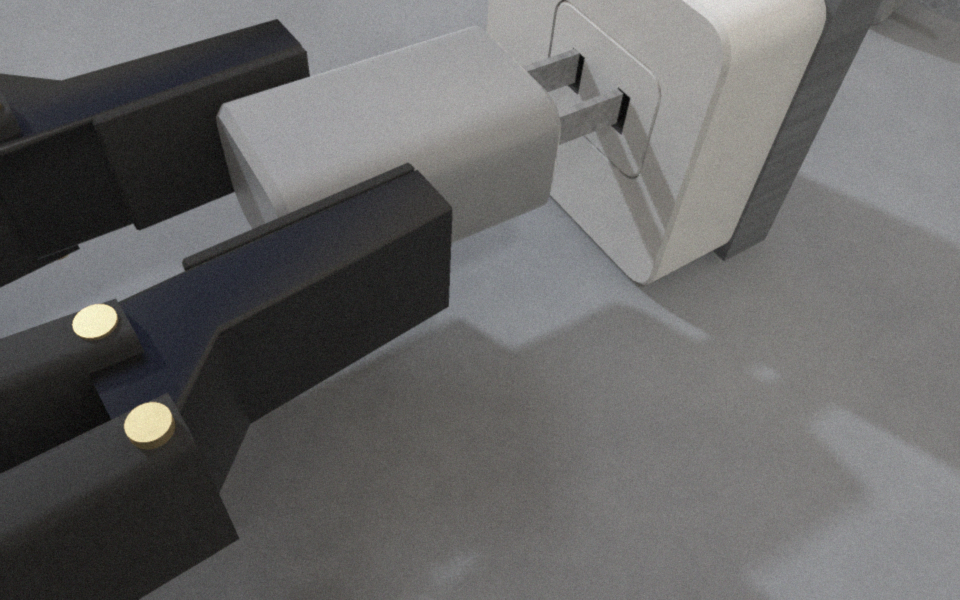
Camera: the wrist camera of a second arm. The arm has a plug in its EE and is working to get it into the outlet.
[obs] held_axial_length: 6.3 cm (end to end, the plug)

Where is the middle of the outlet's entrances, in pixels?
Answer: [597, 91]
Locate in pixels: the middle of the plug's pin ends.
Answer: [597, 85]
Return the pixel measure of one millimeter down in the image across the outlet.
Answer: 5.7
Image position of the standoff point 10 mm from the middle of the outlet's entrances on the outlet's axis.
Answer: [552, 109]
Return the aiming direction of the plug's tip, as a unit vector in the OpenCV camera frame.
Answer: [0.85, -0.38, 0.35]
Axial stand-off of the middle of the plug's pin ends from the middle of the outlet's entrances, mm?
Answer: 0.4 mm
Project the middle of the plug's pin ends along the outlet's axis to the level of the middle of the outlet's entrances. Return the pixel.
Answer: [598, 84]
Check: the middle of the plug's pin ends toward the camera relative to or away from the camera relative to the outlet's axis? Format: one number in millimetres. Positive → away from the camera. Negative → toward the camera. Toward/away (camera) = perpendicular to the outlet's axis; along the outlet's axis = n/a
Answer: -1.2
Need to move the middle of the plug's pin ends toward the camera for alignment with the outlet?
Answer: no
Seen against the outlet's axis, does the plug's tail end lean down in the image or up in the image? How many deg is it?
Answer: up, 1.5°
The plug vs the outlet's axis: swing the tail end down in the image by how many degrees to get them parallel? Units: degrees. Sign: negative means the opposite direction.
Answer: 1.5
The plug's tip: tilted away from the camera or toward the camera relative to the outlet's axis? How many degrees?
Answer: toward, 1.7°
